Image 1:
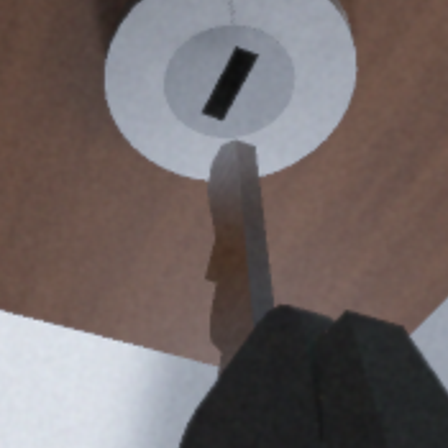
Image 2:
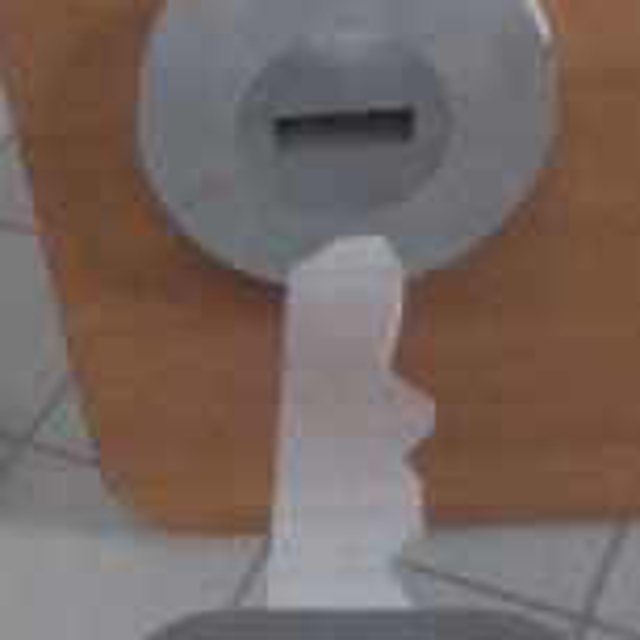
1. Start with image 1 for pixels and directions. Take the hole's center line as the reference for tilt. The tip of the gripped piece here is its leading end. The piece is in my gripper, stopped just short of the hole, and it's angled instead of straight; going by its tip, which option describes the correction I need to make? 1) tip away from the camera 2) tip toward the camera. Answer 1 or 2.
2

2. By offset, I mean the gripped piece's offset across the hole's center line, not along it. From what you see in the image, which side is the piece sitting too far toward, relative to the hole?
The left

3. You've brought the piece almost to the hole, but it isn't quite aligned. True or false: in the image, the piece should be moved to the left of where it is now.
False

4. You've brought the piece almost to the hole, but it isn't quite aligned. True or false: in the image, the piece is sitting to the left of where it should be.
True
